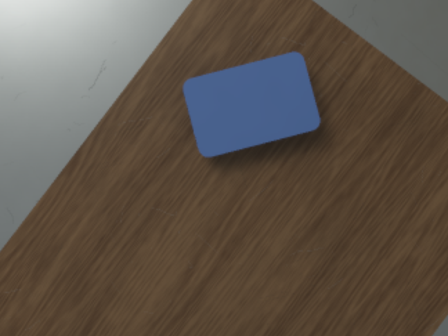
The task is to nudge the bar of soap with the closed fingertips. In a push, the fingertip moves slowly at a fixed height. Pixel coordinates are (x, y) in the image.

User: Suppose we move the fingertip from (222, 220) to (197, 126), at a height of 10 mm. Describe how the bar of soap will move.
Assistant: It slides, and turns clockwise by about 35° (seen from above).
